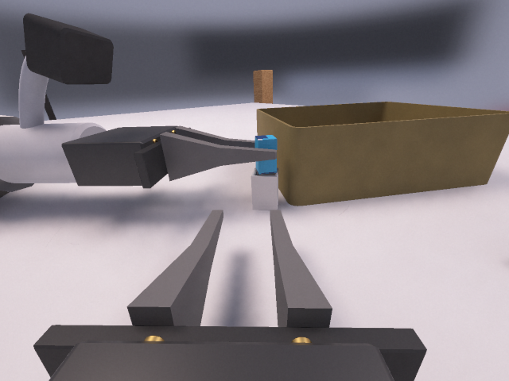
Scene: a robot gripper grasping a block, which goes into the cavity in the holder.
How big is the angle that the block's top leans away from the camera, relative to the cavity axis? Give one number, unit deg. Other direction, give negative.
0
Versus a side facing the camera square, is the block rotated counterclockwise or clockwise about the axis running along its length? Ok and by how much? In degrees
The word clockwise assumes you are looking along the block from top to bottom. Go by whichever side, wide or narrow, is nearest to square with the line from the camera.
Counterclockwise, 12°
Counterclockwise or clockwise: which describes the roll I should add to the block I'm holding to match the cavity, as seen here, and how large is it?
Clockwise, 18°.
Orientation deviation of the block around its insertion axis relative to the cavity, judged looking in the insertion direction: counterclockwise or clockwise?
counterclockwise
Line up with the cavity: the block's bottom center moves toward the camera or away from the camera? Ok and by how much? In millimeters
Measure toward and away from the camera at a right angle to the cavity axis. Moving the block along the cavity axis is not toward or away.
Can't tell exactly from this view: probably between 3 mm toward and 7 mm away. A closer look or another angle would help.
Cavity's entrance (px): [265, 171]
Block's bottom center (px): [265, 170]
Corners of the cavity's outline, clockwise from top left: [257, 168], [275, 168], [274, 175], [254, 175]
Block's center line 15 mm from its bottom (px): [265, 153]
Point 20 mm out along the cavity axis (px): [264, 147]
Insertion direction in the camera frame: [0.04, 0.91, 0.42]
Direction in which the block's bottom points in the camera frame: [0.03, 0.91, 0.42]
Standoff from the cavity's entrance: 1 mm
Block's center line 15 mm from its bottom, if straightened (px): [265, 153]
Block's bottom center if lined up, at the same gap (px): [265, 170]
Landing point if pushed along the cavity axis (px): [265, 171]
